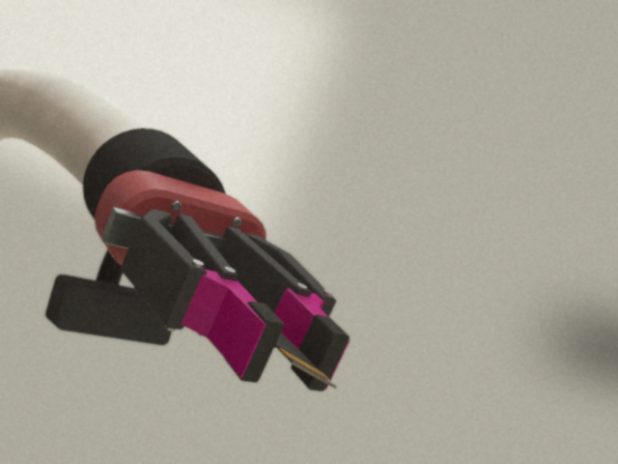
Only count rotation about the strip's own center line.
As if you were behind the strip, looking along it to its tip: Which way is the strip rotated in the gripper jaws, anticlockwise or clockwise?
Anticlockwise

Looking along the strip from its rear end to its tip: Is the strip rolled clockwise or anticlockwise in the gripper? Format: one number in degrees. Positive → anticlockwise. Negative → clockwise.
17

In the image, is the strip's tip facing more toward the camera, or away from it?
Toward
